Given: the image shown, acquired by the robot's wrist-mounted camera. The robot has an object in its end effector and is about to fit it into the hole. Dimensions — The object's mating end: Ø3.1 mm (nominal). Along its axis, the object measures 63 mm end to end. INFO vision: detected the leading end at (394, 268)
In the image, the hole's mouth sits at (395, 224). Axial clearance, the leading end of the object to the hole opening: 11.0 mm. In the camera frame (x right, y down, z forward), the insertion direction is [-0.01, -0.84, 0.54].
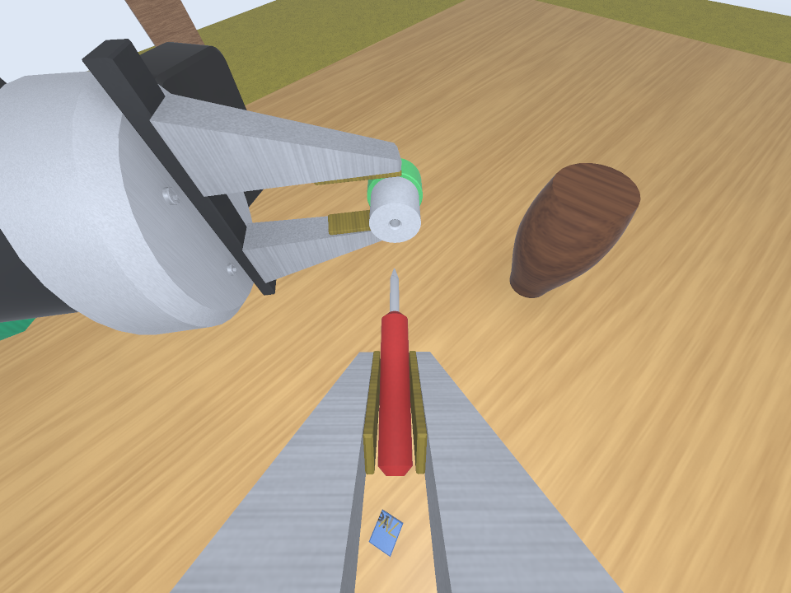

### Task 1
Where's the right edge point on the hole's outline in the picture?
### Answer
(400, 224)
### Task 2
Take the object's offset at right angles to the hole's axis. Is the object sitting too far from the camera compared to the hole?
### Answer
Yes
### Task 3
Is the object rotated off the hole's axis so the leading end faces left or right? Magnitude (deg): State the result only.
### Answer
0 deg
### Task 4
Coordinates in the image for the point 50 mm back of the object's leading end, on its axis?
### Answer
(395, 416)
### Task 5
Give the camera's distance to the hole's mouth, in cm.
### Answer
9.9 cm
